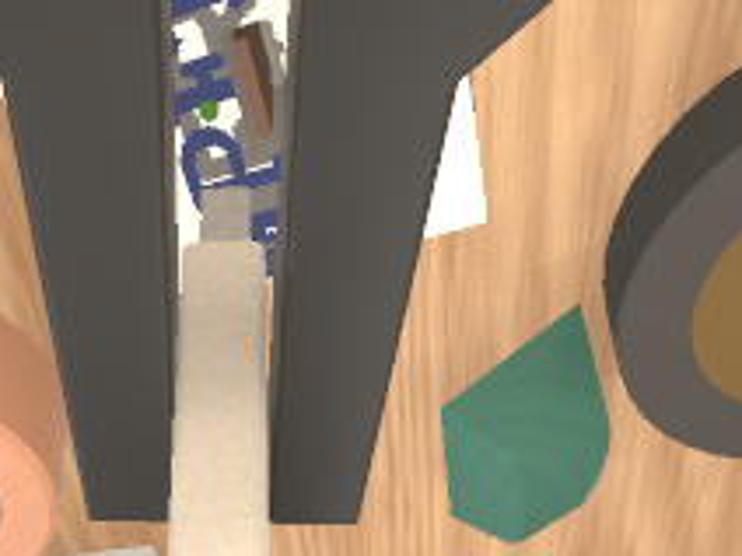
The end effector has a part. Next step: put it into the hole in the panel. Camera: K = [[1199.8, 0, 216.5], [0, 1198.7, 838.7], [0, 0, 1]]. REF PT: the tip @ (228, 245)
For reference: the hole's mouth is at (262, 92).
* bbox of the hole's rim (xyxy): [217, 16, 303, 161]
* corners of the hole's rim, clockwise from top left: (217, 34), (270, 16), (303, 146), (254, 161)
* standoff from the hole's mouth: 11.2 mm
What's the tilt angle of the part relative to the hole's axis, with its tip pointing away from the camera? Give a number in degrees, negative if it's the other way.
0
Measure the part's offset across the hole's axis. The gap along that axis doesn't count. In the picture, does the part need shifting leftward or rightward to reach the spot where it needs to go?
It needs shifting rightward.
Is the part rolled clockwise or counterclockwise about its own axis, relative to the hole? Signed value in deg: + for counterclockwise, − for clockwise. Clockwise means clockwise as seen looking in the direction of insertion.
-15
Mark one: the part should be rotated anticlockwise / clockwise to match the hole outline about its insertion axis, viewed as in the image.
anticlockwise
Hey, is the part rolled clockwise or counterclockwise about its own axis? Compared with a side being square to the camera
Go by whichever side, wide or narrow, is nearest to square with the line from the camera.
counterclockwise
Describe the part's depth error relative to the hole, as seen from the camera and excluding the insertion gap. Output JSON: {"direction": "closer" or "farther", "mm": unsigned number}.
{"direction": "farther", "mm": 8.1}
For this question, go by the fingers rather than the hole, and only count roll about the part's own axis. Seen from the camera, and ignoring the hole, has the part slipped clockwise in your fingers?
No
